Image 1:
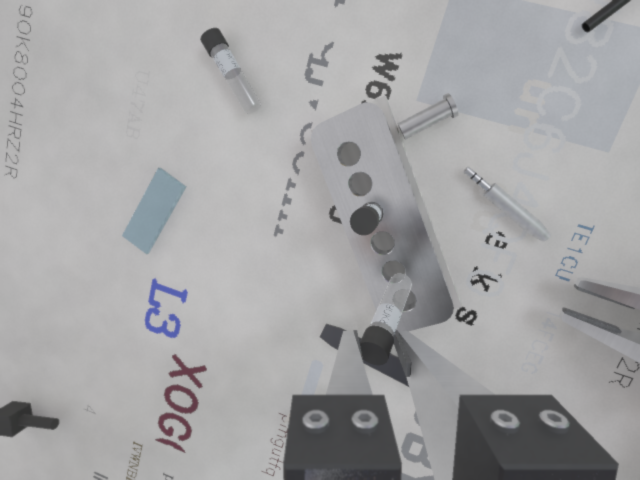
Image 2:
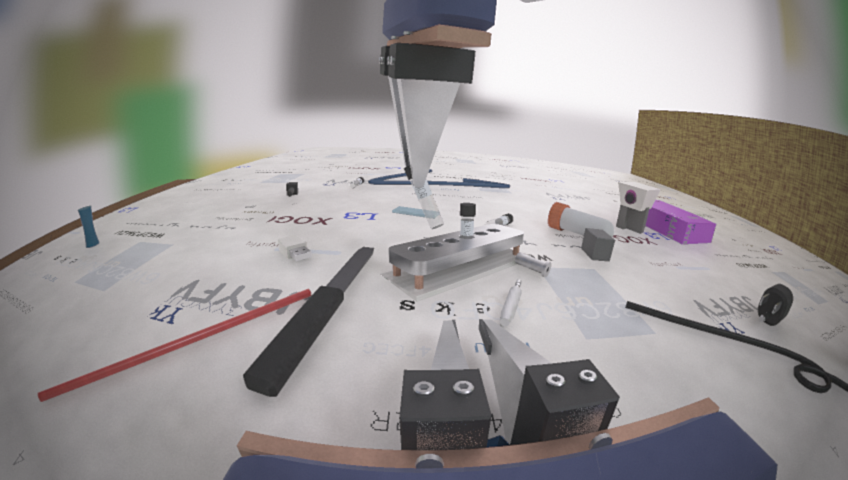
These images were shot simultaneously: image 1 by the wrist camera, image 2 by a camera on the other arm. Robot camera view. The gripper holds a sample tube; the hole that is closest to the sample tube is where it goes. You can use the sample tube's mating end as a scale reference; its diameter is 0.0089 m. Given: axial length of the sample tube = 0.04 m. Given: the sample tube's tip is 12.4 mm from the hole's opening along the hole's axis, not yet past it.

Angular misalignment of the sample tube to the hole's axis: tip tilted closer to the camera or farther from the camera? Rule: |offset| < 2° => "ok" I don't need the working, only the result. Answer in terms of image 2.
closer

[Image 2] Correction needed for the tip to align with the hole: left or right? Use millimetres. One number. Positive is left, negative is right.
+1

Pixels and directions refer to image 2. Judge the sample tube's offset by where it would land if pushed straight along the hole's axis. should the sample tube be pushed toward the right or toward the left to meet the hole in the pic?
toward the left

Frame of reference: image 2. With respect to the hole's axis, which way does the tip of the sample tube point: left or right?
right

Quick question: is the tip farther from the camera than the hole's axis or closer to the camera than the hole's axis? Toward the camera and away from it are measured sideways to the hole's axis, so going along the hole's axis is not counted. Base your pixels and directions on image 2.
closer

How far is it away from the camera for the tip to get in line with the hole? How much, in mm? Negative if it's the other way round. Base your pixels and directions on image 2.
+4
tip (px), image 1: [401, 281]
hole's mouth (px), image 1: [393, 272]
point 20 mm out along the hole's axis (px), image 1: [389, 286]
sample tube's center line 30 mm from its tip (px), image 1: [380, 333]
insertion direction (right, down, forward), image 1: [0.26, -0.20, 0.95]
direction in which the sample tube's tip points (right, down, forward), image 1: [0.40, -0.52, 0.75]
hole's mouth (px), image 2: [435, 244]
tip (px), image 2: [437, 226]
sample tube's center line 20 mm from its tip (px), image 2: [424, 195]
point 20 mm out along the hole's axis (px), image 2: [435, 212]
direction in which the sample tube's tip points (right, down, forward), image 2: [0.38, 0.90, 0.21]
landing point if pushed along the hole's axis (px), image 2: [437, 246]
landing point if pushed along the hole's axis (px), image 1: [403, 272]
